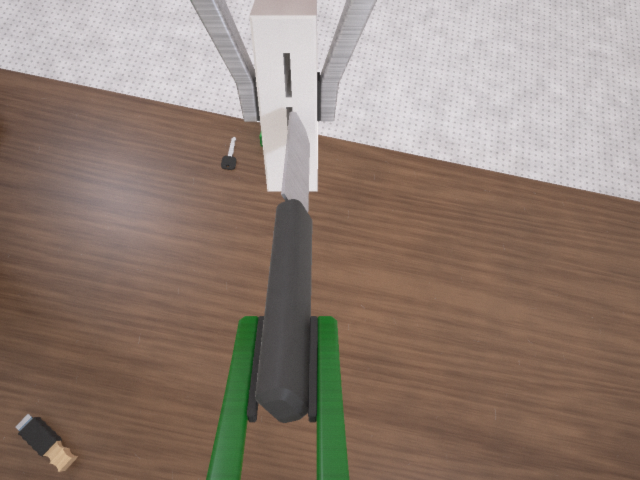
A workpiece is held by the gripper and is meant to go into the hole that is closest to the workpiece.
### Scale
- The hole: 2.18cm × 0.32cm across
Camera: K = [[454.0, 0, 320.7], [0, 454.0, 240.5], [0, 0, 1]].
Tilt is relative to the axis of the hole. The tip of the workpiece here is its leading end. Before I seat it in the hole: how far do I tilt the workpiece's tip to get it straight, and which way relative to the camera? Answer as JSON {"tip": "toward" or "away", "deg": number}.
{"tip": "toward", "deg": 2}

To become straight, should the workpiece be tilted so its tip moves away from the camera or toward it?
It should be tilted so its tip moves toward the camera.

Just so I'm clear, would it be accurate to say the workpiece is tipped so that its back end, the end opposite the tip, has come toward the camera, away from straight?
Yes

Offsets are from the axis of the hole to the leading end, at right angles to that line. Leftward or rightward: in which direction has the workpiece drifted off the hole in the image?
Rightward

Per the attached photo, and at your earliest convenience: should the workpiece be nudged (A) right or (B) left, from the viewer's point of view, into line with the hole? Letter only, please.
B

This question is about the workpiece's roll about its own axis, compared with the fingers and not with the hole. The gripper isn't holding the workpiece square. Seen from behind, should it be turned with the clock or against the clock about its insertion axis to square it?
It should be turned with the clock.

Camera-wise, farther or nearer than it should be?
Nearer

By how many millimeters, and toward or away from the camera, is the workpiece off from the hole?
4.8 mm toward the camera.

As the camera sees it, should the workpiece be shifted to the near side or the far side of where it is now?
the far side

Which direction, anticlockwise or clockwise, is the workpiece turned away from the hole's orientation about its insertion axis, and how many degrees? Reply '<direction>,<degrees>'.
anticlockwise,25
